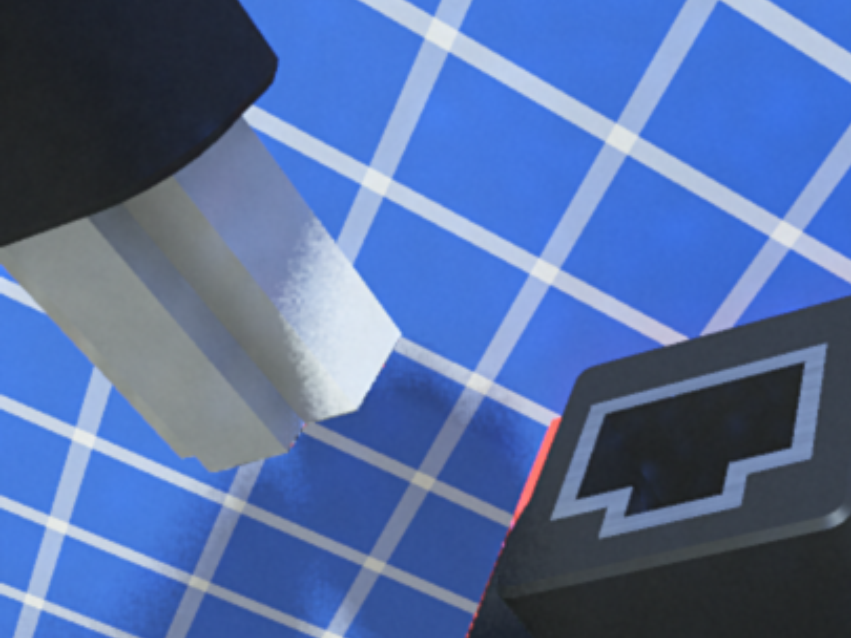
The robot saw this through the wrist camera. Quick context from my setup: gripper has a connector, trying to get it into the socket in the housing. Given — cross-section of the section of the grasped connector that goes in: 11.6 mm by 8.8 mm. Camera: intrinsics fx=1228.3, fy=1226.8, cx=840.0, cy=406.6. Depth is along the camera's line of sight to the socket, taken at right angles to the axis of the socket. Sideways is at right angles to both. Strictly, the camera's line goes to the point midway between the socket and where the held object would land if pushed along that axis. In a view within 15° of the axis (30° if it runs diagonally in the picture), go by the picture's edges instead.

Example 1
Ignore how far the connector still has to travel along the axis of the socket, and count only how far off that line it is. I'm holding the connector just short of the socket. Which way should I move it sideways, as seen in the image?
Right.

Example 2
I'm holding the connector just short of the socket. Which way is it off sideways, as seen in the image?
Left.

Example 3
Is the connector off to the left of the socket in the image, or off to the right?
It's off to the left.

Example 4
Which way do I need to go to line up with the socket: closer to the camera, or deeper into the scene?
Closer to the camera.
